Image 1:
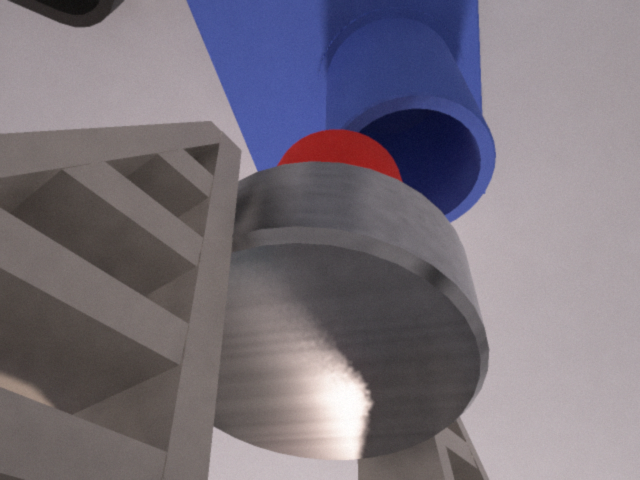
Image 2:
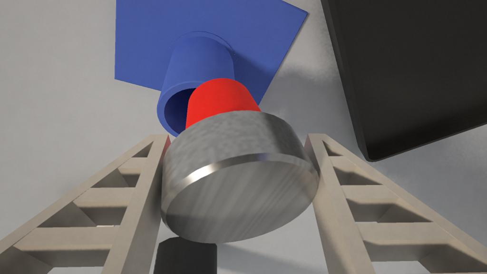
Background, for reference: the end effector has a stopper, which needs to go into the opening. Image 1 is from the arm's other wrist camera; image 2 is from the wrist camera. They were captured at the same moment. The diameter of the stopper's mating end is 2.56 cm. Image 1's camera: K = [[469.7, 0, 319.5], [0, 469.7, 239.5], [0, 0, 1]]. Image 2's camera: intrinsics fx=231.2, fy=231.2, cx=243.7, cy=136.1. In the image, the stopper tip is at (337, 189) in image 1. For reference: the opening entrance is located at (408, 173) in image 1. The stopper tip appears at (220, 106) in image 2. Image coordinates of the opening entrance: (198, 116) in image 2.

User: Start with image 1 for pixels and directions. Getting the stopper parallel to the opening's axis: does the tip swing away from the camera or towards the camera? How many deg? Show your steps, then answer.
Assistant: If it were straight, the stopper would be seen about 36° from end-on
It's seen about 30° from end-on
Its back end leans 36 - 30 = 6° towards the camera, so its tip points away from the camera
=> towards, 6°
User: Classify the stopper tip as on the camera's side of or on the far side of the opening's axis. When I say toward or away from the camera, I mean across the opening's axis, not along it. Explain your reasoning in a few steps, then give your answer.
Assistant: Image 1: tip at (337, 189), opening at (408, 173)
Image 2: tip at (220, 106), opening at (198, 116)
Let g be the gap along the axis, d the offset away from image 1's camera, and s the offset to the right in image 1
s ≈ -12.9 mm
In image 1 it looks -0.2 mm out along the axis: 0.57 g + 0.81 d + 0.1 s = -0.2
In image 2 it looks -4.0 mm out along the axis: 0.64 g - 0.2 d + 0.74 s = -4.0
Solving: g = 7.4 mm, d = -3.9 mm
=> camera's side
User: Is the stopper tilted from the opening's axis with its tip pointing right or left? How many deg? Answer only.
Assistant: right, 3°
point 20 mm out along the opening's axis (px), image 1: (424, 247)
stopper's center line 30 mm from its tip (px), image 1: (320, 313)
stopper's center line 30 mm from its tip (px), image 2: (237, 178)
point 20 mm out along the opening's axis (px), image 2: (195, 155)
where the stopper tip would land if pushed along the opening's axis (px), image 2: (220, 94)
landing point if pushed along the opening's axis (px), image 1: (337, 165)
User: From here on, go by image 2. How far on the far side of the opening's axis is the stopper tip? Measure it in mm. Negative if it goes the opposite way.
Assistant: -10.9
